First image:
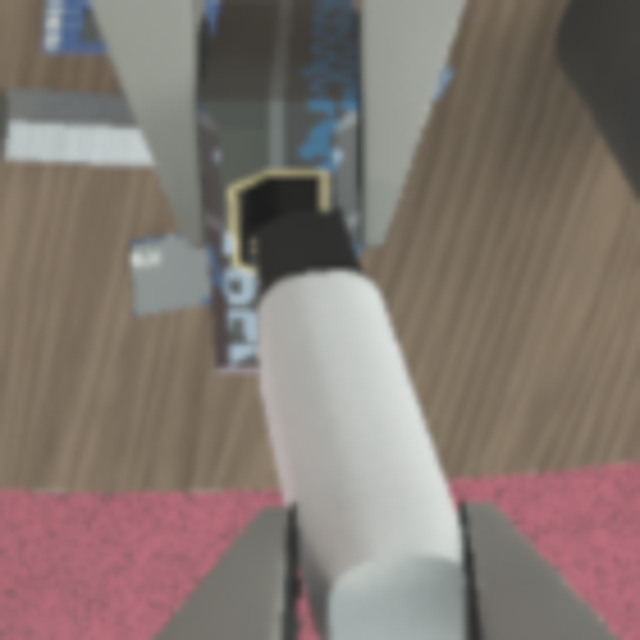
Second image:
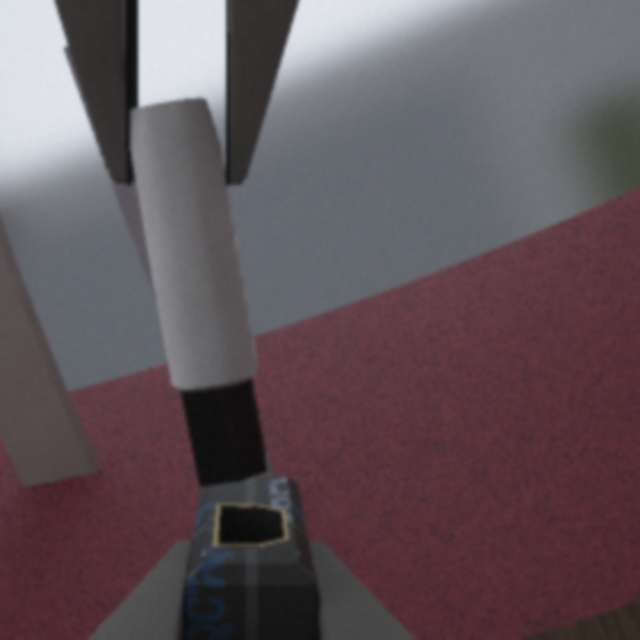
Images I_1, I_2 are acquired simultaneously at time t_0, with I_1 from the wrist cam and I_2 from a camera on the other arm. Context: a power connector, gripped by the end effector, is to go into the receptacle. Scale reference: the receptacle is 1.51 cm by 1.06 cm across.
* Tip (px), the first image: x=298, y=264
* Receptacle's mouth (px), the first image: x=279, y=227
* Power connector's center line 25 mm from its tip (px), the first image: x=334, y=399
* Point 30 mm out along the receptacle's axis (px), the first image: x=268, y=375
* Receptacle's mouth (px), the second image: x=251, y=524
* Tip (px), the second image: x=234, y=466
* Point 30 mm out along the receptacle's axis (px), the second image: x=251, y=352
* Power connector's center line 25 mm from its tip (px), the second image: x=206, y=314
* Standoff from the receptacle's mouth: 12 mm
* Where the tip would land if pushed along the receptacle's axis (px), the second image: x=234, y=530
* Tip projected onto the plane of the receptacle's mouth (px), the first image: x=301, y=212
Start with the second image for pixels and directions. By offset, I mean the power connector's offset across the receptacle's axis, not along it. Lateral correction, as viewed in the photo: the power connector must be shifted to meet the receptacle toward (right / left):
Right
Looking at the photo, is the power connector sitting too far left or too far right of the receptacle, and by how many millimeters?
Too far left, 3 mm
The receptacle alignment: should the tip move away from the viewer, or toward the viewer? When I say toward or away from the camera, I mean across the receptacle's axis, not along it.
Away
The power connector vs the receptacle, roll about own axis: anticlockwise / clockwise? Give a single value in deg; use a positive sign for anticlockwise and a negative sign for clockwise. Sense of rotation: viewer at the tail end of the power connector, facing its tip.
0.0
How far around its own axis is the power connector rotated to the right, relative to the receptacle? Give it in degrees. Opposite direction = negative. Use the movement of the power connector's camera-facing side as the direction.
0.0
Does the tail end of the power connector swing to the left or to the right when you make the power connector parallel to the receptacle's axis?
Right
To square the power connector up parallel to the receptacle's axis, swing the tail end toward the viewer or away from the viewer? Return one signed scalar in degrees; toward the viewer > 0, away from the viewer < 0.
1.1
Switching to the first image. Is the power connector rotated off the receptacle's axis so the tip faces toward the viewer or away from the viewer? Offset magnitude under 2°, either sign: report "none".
none
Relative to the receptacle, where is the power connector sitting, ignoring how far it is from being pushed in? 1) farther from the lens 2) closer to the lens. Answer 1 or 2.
2
